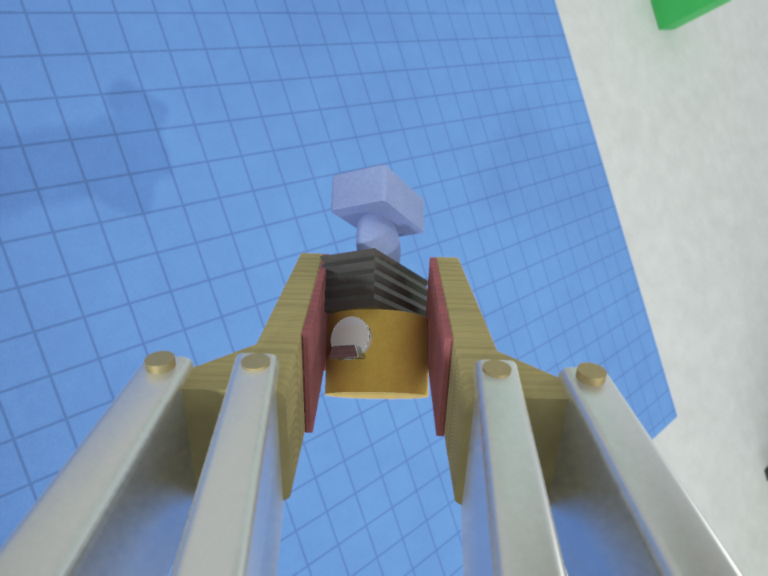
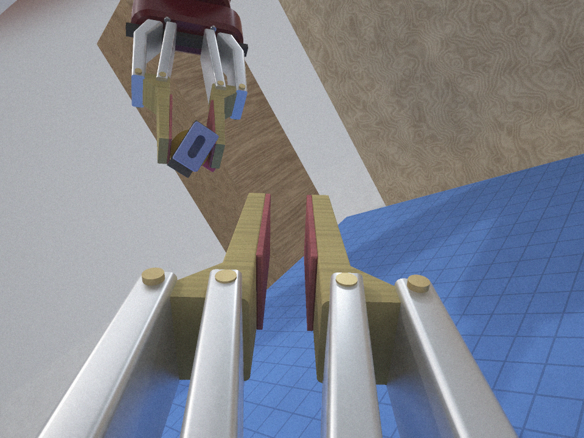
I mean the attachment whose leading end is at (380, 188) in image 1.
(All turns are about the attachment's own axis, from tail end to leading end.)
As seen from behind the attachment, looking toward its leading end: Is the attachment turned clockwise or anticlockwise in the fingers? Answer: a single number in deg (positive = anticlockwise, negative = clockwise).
28.0

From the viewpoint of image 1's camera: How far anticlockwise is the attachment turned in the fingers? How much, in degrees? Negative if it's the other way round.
28.0

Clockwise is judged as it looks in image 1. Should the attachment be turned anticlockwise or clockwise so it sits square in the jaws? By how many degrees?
28.0° clockwise
